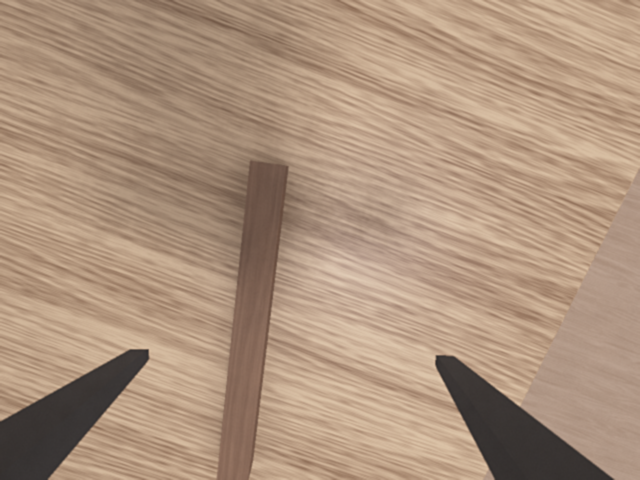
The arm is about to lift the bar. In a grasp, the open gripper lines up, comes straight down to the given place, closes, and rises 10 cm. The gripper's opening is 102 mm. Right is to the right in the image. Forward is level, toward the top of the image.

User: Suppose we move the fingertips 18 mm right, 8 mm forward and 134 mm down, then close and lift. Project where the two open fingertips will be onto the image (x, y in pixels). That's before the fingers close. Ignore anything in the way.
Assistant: (259, 257) and (407, 260)

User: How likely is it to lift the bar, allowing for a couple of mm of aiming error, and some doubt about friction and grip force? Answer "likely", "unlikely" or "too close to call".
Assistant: unlikely
